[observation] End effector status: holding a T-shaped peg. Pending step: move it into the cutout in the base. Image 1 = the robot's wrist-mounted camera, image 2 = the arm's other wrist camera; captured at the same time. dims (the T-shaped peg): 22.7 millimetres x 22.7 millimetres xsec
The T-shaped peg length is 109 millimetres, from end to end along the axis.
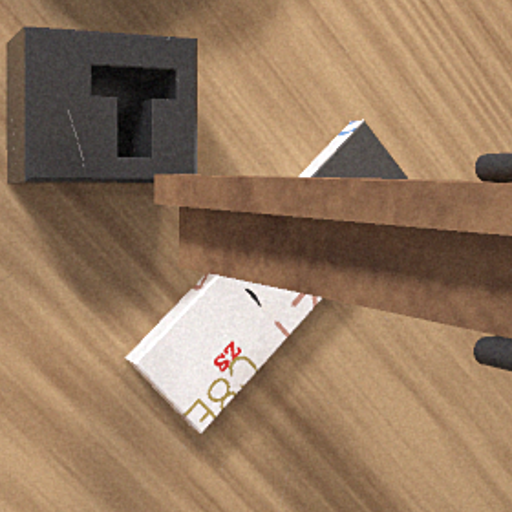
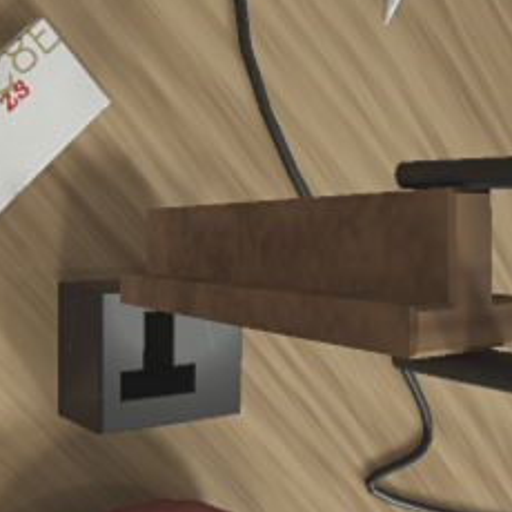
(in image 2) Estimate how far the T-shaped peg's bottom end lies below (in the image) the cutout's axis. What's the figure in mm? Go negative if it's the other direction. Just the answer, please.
-25
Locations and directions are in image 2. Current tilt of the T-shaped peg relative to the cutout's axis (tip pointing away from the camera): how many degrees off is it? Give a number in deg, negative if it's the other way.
8.4
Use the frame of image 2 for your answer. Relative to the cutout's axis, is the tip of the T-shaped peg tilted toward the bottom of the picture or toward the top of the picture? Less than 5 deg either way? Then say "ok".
ok
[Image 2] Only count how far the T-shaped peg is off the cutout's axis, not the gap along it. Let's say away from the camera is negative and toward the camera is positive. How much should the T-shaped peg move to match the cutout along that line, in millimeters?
-15 mm
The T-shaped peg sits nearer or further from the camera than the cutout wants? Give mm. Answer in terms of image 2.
Nearer, 15 mm.
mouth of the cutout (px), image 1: x=135, y=112
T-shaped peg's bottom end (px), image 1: x=192, y=220
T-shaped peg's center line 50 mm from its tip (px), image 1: x=322, y=235
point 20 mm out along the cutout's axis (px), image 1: x=162, y=104
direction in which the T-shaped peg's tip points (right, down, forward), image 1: [-0.49, -0.05, 0.87]
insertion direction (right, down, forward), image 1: [-0.36, -0.02, 0.93]
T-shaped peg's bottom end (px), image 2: x=161, y=255
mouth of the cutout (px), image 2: x=159, y=354
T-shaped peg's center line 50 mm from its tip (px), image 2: x=264, y=260
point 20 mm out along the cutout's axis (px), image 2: x=200, y=365
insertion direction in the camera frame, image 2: [-0.45, -0.02, 0.89]
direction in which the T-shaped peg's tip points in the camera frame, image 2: [-0.32, 0.01, 0.95]
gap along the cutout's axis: 16 mm
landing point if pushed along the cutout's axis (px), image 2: x=129, y=251
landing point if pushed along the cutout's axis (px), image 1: x=169, y=219
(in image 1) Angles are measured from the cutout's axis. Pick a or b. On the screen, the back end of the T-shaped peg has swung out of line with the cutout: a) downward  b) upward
a
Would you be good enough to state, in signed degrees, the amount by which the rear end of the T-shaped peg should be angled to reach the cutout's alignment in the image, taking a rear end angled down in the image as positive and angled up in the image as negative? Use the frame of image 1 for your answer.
-2.8°
